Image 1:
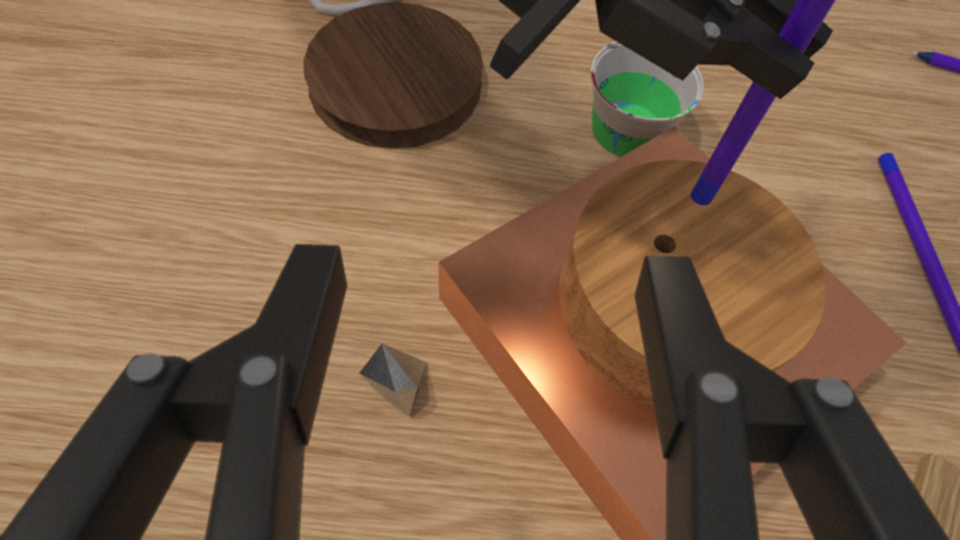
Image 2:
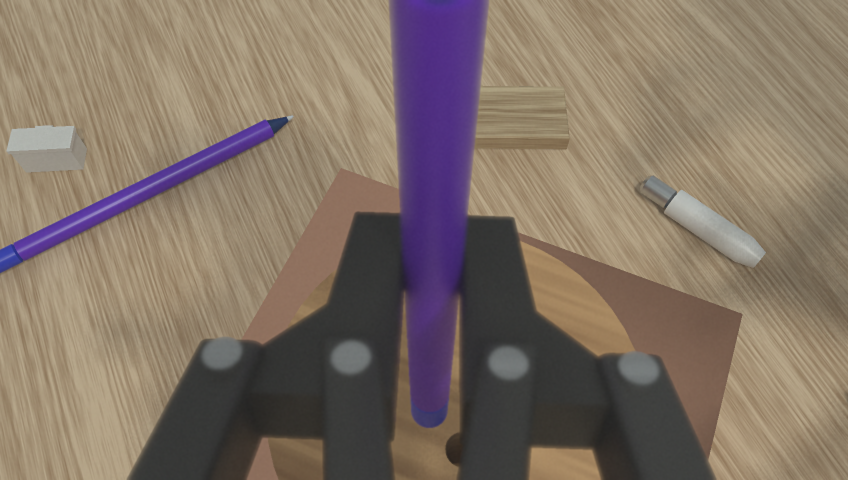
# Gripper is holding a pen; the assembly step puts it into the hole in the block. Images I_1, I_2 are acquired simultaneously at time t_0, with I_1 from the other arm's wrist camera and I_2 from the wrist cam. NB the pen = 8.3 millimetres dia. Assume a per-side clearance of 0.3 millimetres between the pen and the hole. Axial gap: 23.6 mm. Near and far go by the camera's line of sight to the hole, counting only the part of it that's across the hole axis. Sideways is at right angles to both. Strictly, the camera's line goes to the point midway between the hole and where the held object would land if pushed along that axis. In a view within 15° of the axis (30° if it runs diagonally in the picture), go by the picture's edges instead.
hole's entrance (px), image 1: (664, 243)
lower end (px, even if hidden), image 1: (700, 198)
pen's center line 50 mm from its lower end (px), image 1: (756, 102)
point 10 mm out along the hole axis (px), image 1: (672, 230)
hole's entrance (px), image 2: (462, 449)
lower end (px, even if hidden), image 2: (429, 411)
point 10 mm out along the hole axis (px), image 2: (464, 439)
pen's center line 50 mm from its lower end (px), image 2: (431, 327)
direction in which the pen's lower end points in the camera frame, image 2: [0.00, 0.48, 0.87]
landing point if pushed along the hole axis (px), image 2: (428, 437)
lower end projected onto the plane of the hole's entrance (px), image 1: (680, 232)

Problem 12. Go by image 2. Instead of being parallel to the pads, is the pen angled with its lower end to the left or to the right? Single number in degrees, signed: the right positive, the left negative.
0

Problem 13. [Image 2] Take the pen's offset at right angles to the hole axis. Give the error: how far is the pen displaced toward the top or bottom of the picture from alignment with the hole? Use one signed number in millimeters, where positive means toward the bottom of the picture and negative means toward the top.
-3 mm

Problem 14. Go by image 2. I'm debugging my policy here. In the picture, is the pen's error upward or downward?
Upward

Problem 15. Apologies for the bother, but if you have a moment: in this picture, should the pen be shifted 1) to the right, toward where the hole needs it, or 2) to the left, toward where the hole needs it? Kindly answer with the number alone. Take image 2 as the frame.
1
